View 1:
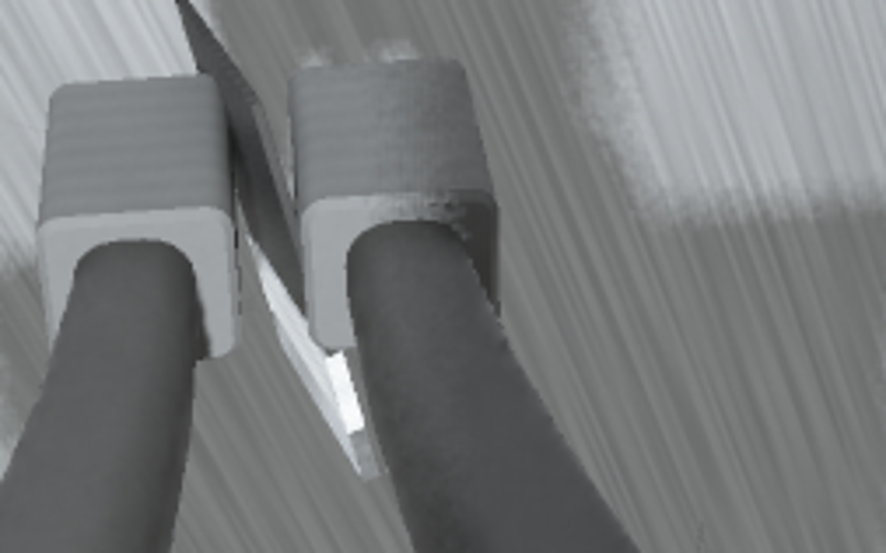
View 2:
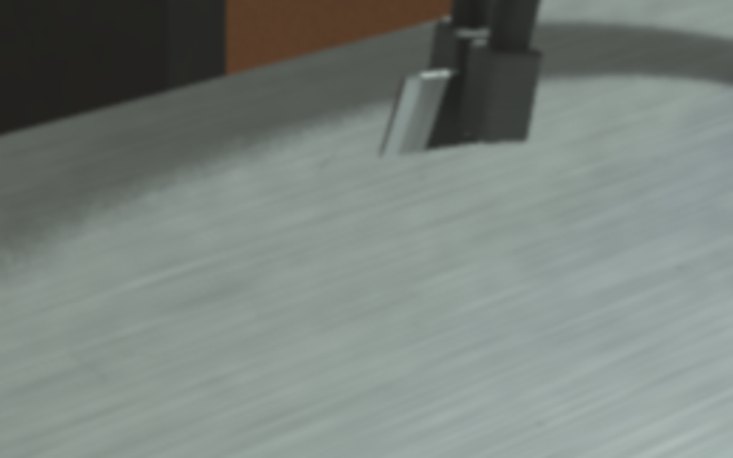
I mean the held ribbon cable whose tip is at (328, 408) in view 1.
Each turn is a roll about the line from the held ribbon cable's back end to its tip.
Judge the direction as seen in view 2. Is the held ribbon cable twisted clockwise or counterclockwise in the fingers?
clockwise
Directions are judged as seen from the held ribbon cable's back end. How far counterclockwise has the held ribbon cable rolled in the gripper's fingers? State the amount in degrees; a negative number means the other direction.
16
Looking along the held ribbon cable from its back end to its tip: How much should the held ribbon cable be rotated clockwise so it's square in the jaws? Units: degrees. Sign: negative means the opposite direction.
16
